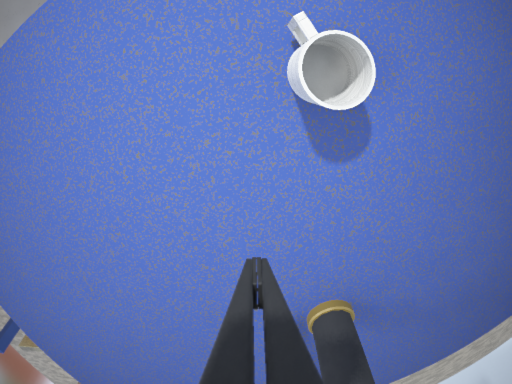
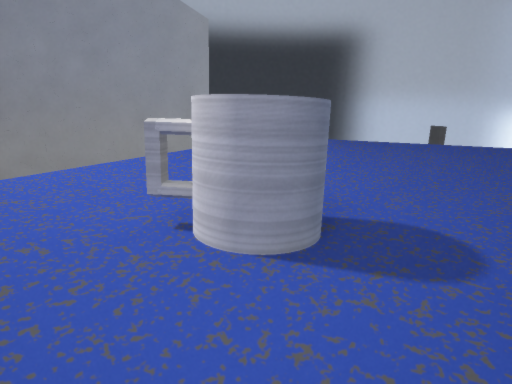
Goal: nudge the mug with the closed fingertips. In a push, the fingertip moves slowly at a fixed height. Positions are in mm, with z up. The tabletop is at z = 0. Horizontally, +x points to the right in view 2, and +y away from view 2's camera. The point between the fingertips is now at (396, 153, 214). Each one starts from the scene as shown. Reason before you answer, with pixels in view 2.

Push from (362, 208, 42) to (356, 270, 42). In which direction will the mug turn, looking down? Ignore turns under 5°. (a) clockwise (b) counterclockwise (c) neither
Center of mass: (248, 176)
Path: (264, 187) to (250, 163)
The line of the push goes through the center of mass.
That leaves almost no lever to turn it.
Answer: c

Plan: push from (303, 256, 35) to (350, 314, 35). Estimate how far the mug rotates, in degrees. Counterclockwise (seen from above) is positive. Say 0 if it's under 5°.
Center of mass: (248, 176)
Path: (145, 178) to (243, 164)
Looking along the push, its line passes 24 mm left of the center of mass.
Pushing on the left turns it clockwise.
Answer: -47

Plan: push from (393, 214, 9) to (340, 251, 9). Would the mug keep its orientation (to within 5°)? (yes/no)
Center of mass: (248, 176)
Path: (338, 264) to (216, 229)
Looking along the push, its line passes 34 mm left of the center of mass.
Pushing on the left turns it clockwise.
Answer: no

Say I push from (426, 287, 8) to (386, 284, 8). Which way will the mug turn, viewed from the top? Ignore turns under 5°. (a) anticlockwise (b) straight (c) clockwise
Center of mass: (248, 176)
Path: (361, 216) to (299, 215)
The line of the push goes through the center of mass.
That leaves almost no lever to turn it.
Answer: b

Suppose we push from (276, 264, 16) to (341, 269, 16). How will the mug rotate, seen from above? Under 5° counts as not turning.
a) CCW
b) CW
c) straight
Center of mass: (248, 176)
Path: (102, 207) to (222, 208)
Looking along the push, its line passes 12 mm right of the center of mass.
Pushing on the right turns it counterclockwise.
Answer: a

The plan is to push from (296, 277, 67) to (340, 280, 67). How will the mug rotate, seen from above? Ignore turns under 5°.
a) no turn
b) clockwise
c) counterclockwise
Center of mass: (248, 176)
Path: (144, 113) to (224, 116)
The line of the push goes through the center of mass.
That leaves almost no lever to turn it.
Answer: a
